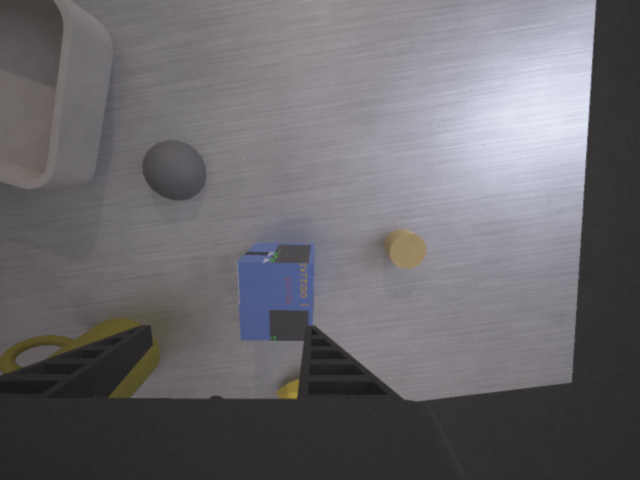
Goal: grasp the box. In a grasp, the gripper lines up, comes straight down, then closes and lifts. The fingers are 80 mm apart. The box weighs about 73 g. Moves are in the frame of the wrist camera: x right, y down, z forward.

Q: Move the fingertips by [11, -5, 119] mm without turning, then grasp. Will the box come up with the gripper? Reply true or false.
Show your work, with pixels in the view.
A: Open fingertips: [239, 286] and [323, 286]
Their height above the table: 32 mm
Way in: clear.
The fingers overlap it by 36 mm from their tips.
Width at the pads: 60 mm
Once gripped, the pads press on it head-on.
Weight: about 73 g
Center of mass: [281, 287], 2 mm horizontally from the middle of where it's gripped
The pads can hold that.
Answer: true

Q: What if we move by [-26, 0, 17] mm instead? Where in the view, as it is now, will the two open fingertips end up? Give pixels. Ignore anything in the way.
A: [125, 325] and [263, 325]

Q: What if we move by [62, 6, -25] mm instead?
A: [261, 369] and [447, 370]
